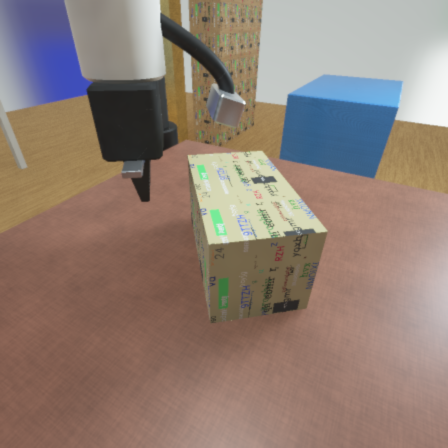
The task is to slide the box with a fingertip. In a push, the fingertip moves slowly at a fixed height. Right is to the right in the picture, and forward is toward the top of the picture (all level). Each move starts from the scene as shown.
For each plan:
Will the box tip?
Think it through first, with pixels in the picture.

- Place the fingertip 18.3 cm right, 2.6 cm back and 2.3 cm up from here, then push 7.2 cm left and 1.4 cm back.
Center of mass: (240, 223)
Path: (328, 196) to (255, 202)
The push is 6.1 cm up, and the edge of the base is 4.1 cm past the center of mass.
Tipping takes table friction over about 0.7, and most tables have less.
Answer: No.

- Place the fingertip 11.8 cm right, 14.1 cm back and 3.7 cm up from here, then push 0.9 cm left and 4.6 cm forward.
Center of mass: (240, 223)
Path: (282, 269) to (259, 225)
The push is 7.4 cm up, and the edge of the base is 7.5 cm past the center of mass.
Tipping takes table friction over about 1.0, and most tables have less.
Answer: No.
